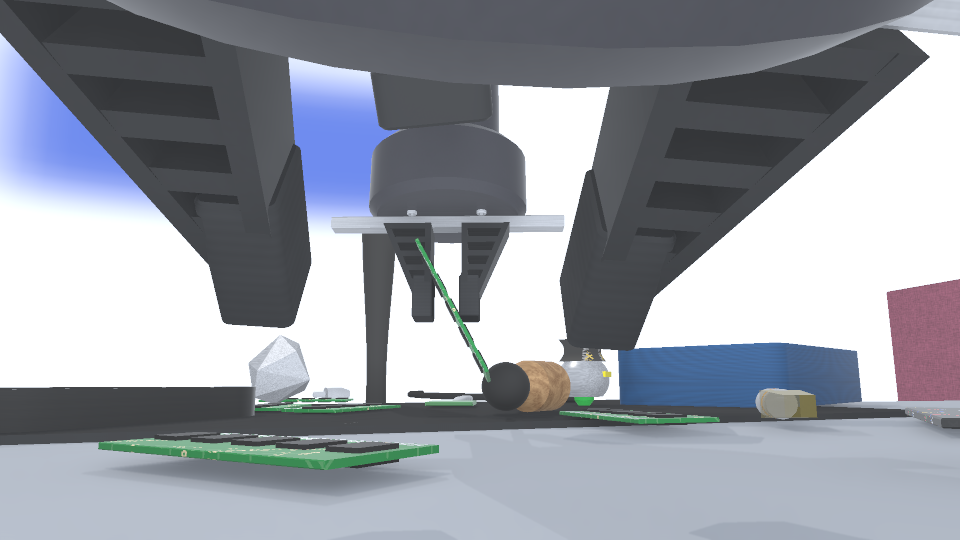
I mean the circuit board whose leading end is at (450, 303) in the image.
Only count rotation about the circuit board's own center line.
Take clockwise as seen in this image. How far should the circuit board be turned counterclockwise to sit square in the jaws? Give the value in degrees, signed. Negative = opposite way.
-28
